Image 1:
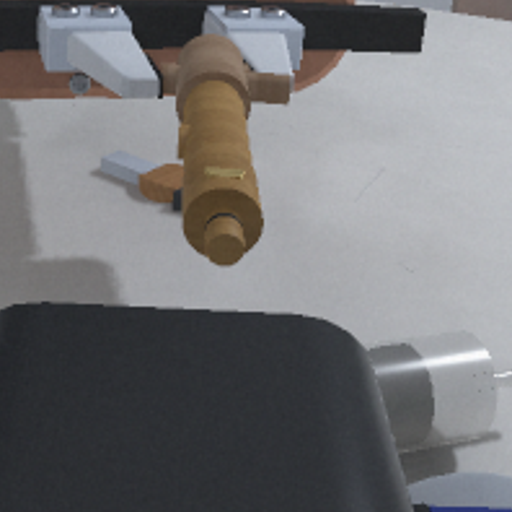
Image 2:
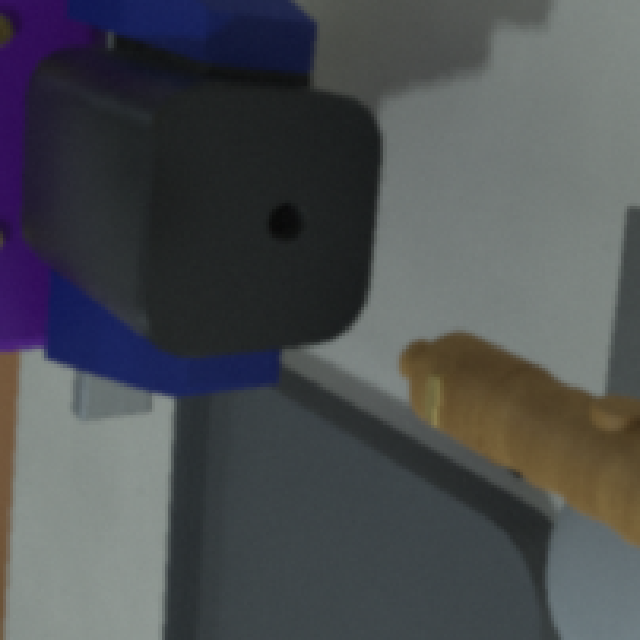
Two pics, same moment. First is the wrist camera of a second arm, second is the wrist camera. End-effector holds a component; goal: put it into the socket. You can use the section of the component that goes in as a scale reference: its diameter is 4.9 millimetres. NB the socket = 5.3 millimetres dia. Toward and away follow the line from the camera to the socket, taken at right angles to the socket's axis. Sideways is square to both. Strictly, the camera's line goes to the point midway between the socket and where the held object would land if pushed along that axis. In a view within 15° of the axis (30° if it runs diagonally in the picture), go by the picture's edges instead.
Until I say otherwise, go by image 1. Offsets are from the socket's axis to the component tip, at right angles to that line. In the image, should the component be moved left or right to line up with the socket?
Left
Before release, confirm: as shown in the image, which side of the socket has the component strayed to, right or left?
Right
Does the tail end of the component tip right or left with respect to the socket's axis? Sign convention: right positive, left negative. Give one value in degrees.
0
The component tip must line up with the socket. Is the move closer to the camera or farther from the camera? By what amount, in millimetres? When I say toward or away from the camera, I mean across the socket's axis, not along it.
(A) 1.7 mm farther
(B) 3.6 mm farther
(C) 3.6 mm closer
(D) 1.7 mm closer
A
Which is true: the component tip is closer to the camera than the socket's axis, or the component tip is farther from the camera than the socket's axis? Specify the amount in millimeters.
1.7 mm closer
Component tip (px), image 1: [225, 250]
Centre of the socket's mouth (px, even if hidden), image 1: [158, 471]
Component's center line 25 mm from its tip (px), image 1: [218, 165]
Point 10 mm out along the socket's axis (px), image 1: [159, 403]
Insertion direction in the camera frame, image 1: [0.09, 0.53, -0.84]
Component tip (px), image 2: [416, 359]
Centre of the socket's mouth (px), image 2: [287, 222]
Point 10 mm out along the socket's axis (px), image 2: [323, 238]
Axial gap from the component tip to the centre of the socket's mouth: 37.5 mm
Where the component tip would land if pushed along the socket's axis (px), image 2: [266, 277]
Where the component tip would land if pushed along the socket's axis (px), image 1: [243, 454]
